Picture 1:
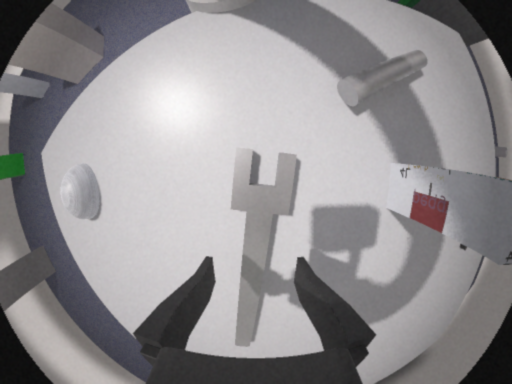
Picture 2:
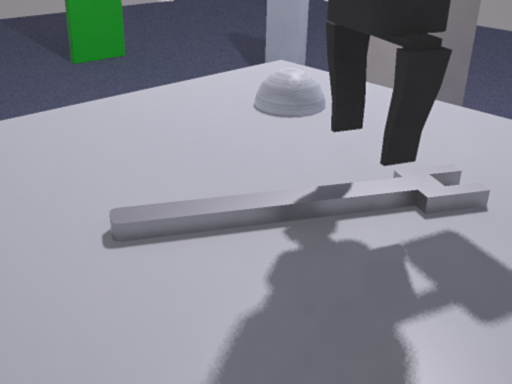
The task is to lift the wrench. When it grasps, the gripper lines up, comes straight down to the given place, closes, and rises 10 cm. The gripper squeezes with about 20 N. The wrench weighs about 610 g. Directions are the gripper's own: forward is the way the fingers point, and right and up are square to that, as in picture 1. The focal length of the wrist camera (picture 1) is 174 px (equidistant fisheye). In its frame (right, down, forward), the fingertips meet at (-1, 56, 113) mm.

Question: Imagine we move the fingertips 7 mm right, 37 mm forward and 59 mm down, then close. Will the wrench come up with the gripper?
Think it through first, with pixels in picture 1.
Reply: Open fingertips: (233, 293) and (288, 292)
Their height above the table: 7 mm
Way in: clear.
The fingers overlap it by 5 mm from their tips.
Width at the pads: 21 mm
Once gripped, the pads press on it head-on.
Weight: about 610 g
Center of mass: (251, 274), 26 mm horizontally from the middle of where it's gripped
The pads can hold that.
Answer: Yes
